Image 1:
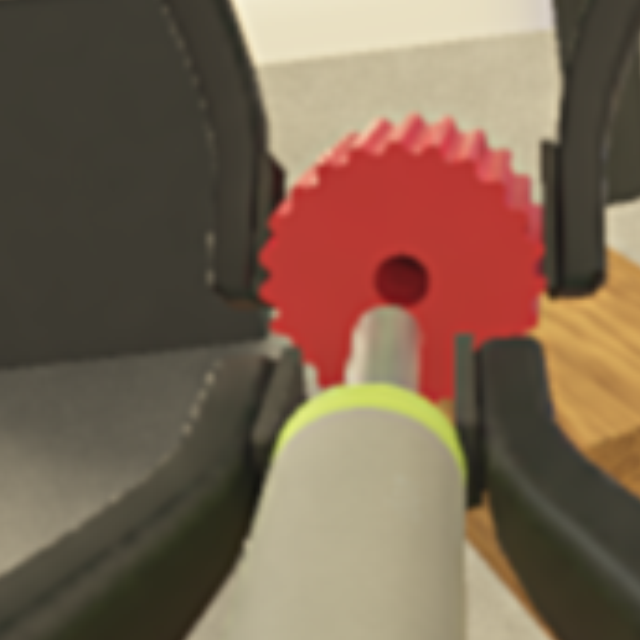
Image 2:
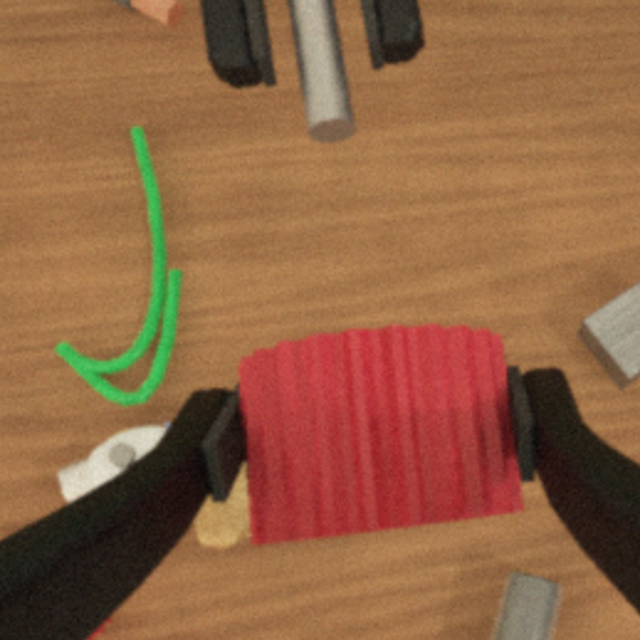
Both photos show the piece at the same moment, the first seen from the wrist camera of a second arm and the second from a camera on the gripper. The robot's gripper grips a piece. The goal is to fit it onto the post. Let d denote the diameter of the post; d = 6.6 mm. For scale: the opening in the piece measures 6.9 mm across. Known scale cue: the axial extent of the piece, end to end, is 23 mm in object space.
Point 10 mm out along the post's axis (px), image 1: (392, 303)
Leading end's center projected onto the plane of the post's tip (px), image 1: (390, 379)
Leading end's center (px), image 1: (402, 281)
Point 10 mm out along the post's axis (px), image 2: (343, 199)
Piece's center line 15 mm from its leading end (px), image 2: (384, 468)
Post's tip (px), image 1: (388, 338)
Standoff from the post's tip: 30.4 mm
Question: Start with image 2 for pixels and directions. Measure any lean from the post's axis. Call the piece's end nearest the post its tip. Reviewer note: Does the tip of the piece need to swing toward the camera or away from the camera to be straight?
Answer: The tip needs to swing 4° away from the camera.
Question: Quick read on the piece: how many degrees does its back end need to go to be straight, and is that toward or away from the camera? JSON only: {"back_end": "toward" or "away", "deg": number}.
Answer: {"back_end": "toward", "deg": 4}
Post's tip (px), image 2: (332, 131)
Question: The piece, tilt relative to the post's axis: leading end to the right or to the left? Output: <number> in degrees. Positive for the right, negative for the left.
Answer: 4
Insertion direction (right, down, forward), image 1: [0.05, 0.32, -0.95]
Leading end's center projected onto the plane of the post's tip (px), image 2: (338, 146)
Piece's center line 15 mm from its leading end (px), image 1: (415, 251)
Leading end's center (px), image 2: (373, 354)
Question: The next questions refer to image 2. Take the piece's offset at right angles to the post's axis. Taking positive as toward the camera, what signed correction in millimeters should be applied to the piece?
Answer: +4.4 mm
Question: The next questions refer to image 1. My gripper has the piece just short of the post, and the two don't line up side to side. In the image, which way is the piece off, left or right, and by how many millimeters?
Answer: Right, 0.7 mm
